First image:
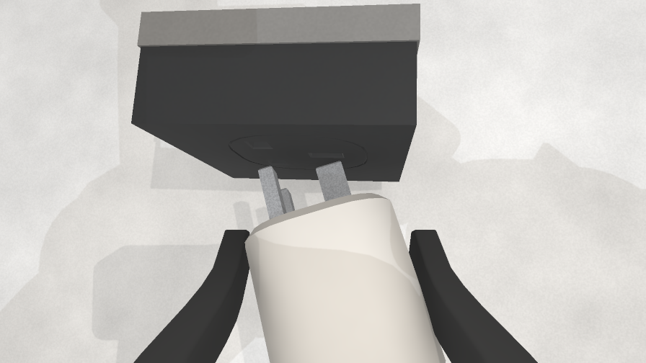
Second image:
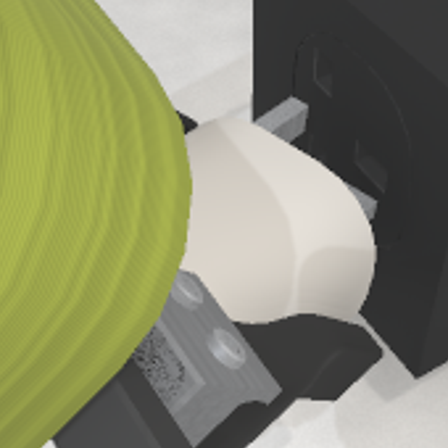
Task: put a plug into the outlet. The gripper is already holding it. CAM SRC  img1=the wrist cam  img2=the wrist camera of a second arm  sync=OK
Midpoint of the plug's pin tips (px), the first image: [305, 172]
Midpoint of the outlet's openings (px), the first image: [300, 155]
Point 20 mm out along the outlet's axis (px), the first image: [297, 223]
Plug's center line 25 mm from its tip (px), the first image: [327, 251]
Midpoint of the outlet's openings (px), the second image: [347, 143]
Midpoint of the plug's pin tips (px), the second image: [329, 179]
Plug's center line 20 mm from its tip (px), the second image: [266, 229]
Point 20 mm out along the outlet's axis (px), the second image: [259, 182]
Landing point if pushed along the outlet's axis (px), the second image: [345, 172]
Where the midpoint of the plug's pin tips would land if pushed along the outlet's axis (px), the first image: [305, 160]

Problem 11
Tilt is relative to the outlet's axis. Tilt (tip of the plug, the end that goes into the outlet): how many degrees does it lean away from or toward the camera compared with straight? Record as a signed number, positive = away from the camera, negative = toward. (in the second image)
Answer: 18°

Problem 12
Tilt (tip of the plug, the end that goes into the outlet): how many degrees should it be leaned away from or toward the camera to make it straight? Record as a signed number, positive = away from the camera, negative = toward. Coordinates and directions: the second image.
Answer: -18°

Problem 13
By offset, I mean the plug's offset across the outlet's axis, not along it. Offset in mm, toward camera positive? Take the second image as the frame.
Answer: -5.8 mm

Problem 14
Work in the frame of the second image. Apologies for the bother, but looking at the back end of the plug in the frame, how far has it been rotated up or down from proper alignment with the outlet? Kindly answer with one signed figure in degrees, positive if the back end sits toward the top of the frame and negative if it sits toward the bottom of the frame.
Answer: -10°

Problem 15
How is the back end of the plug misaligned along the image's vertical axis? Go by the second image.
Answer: Tilted down

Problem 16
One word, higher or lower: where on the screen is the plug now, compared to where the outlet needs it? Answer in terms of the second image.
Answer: lower

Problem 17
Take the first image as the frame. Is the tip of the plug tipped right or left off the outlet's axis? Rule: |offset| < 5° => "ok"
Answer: Left

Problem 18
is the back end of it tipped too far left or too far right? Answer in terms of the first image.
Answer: right

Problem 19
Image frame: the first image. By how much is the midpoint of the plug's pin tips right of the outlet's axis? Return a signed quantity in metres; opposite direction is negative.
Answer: +0.0016

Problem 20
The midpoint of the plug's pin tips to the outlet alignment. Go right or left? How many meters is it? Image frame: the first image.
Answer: 0.0016 m left
